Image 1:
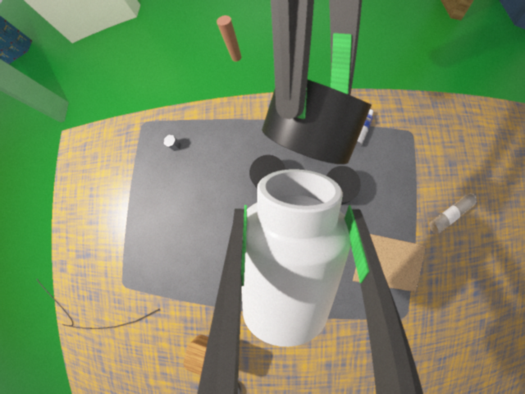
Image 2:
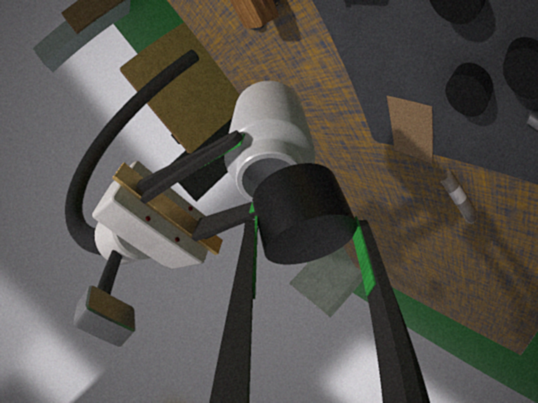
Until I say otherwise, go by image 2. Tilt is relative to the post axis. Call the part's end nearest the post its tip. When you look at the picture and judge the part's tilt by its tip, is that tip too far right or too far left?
The tip is too far left.
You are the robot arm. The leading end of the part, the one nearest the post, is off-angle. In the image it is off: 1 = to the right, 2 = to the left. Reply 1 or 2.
2
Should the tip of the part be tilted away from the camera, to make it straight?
Yes
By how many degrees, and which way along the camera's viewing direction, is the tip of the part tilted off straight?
12° toward the camera
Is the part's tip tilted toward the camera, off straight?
Yes.
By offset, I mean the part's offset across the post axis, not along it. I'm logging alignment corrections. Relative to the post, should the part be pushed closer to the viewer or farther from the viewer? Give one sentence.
It should be pushed farther from the viewer.
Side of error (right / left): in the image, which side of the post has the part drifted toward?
Right
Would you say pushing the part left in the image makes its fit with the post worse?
No
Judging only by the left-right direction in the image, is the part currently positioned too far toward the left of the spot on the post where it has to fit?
No
